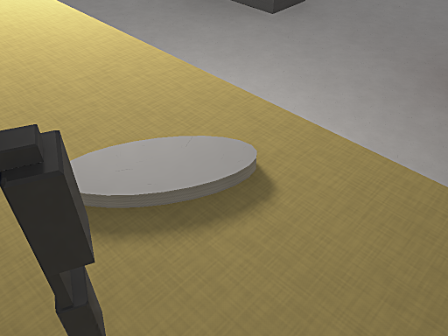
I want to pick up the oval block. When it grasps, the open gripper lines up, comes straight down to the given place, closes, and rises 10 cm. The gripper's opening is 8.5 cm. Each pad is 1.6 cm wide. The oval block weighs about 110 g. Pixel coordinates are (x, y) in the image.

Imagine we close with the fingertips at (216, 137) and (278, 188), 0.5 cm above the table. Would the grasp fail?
Yes.
